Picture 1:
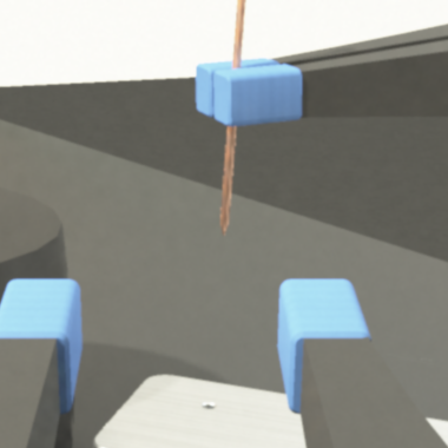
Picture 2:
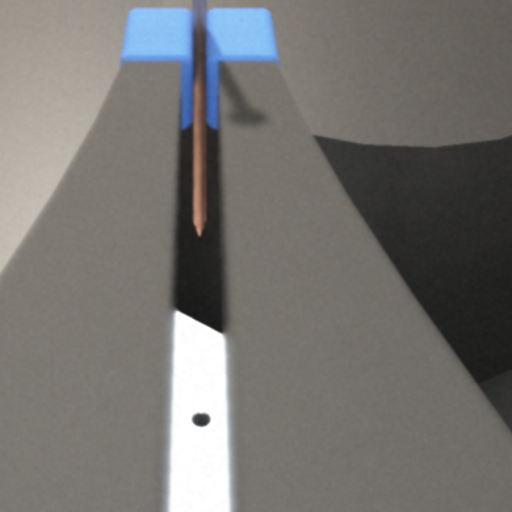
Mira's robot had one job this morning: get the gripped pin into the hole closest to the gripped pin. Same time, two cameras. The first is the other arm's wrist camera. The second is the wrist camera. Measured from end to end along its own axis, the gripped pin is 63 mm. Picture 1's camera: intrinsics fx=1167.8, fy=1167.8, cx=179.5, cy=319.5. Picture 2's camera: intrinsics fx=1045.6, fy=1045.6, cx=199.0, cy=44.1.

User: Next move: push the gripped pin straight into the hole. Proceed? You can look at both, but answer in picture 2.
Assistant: Yes. It's lined up and straight, so slide it straight in.
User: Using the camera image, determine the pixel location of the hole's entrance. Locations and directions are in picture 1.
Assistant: (208, 405)
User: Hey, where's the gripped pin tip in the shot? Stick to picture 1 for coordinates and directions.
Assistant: (223, 235)
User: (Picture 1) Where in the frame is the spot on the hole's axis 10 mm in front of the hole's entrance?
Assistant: (212, 365)
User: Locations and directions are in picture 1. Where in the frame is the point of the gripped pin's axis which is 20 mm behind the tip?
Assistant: (230, 144)
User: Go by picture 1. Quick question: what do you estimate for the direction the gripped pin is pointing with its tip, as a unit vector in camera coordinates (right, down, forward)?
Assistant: [-0.06, 0.94, 0.33]
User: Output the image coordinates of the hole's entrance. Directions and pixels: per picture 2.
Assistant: (201, 419)
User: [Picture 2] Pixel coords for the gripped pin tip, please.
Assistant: (199, 234)
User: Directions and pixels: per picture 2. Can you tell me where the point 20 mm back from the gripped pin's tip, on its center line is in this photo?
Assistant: (199, 124)
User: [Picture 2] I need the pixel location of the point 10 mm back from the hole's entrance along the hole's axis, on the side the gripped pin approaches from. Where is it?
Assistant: (201, 377)
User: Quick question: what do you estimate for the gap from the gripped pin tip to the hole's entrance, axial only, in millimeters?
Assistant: 40.6
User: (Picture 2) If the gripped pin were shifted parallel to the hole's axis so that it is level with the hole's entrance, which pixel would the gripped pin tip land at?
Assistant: (199, 420)
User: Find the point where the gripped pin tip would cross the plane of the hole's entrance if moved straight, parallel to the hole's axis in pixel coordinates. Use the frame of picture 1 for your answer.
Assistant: (210, 406)
